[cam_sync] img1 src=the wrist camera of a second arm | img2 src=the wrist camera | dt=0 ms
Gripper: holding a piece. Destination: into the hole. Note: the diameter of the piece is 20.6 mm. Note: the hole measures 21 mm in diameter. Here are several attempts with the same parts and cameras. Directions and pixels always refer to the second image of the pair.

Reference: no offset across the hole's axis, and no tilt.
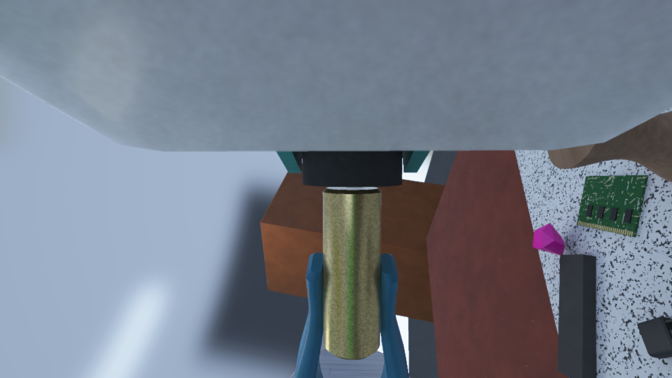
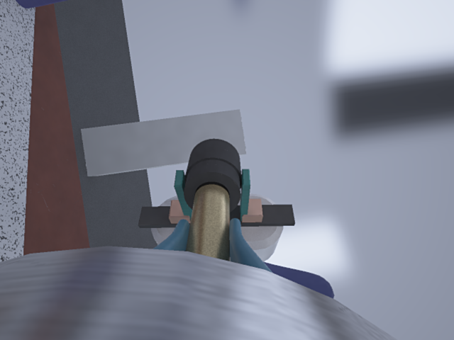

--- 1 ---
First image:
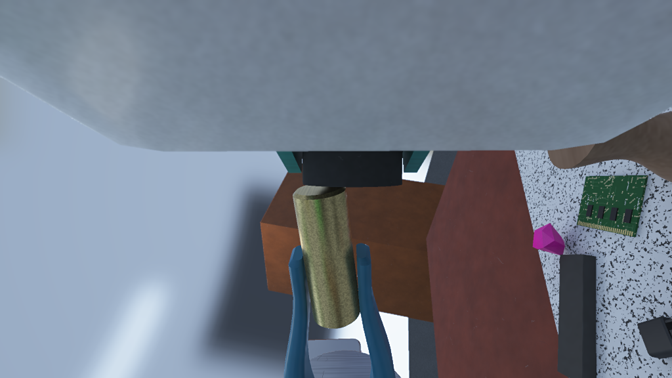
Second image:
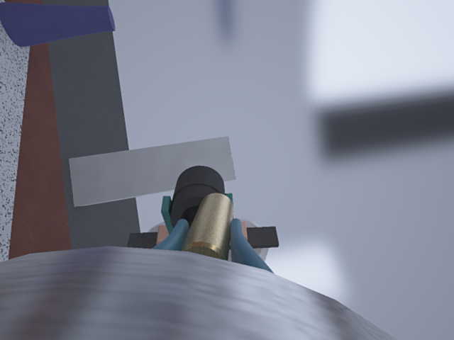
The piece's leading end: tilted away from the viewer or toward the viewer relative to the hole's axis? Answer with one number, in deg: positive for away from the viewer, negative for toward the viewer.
11.0
